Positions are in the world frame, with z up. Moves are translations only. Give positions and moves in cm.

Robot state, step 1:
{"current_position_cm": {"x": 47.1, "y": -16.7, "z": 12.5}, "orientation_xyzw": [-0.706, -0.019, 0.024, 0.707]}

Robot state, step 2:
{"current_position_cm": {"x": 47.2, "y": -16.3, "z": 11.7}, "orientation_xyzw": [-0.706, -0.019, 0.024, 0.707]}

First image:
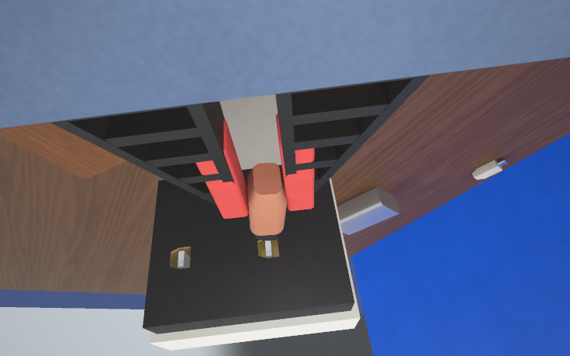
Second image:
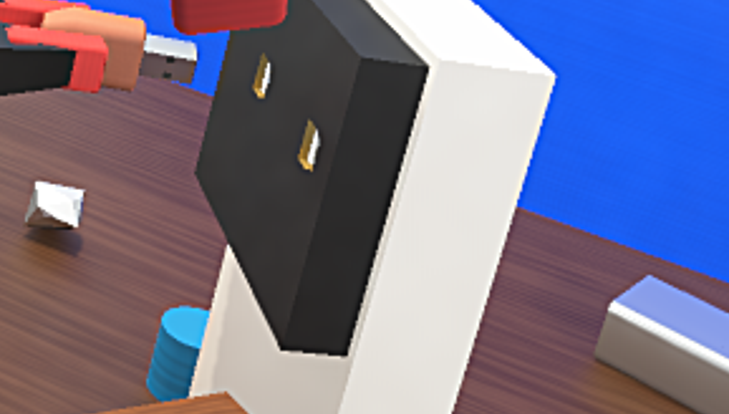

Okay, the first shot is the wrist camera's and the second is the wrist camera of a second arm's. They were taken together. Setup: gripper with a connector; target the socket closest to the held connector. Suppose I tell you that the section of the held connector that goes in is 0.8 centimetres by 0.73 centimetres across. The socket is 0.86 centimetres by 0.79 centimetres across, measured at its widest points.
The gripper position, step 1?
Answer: {"x": 47.1, "y": -16.7, "z": 12.5}
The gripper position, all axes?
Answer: {"x": 47.2, "y": -16.3, "z": 11.7}
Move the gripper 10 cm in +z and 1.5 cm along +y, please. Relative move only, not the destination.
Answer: {"x": 0.0, "y": 1.5, "z": 10.0}
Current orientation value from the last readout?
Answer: [-0.706, -0.019, 0.024, 0.707]
